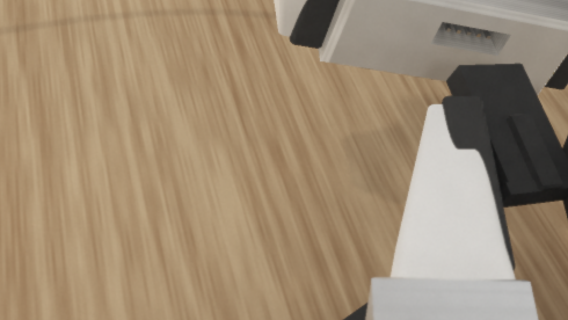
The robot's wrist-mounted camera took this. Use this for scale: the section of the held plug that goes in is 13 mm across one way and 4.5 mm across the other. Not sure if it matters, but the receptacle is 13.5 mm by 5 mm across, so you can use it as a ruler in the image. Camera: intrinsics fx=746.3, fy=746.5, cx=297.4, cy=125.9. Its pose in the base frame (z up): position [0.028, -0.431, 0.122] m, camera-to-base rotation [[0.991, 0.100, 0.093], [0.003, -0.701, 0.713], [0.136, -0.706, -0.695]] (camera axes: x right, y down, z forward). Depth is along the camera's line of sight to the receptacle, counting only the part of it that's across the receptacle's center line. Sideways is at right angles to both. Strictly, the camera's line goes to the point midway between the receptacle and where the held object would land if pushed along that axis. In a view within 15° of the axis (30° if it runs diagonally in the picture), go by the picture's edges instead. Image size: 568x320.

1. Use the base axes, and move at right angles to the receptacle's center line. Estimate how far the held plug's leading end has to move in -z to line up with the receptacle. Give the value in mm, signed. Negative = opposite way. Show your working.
Move right ≈ -0.1 mm, along [0.84, 0.07, 0.54]
Move away from the camera ≈ 0.2 mm, along [0.54, 0.07, -0.84]
z: -0.1 × 0.54 + 0.2 × -0.84 = -0.2 mm
Answer: 0.2
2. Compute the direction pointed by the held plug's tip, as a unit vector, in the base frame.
[-0.29, 0.92, 0.25]
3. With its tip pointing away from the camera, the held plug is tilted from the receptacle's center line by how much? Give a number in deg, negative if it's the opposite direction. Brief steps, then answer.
Tip at [483, 70]
20 mm back along its center line: [530, 175]
If it were straight, that would be at [517, 160]
The difference has a component of 23.1 px away from the camera
At about 3.86 px/mm, that's 23.1 / 3.86 = 6.0 mm
Its tail end leans asin(6.0 / 20) = 17° that way, so its tip points toward the camera
Answer: -17
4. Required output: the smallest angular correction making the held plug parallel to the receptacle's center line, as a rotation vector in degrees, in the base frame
[-13, -1, -12]
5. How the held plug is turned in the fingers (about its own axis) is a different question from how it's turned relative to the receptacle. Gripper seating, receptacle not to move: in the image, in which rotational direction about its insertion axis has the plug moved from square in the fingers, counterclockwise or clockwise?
Clockwise
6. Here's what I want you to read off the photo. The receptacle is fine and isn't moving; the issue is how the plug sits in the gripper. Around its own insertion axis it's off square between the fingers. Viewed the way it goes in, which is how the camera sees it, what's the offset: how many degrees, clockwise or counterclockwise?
19 degrees clockwise
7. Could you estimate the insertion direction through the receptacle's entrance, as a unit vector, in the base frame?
[-0.10, 0.99, 0.02]
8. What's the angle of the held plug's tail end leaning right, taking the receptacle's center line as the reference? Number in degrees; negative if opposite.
3
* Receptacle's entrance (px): [470, 39]
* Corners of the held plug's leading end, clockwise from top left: [458, 64], [521, 62], [507, 77], [445, 79]
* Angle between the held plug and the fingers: 21°
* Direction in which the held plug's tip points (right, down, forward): [-0.25, -0.85, 0.46]
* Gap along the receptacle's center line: 8.6 mm
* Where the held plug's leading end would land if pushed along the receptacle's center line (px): [471, 38]
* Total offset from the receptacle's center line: 0.2 mm
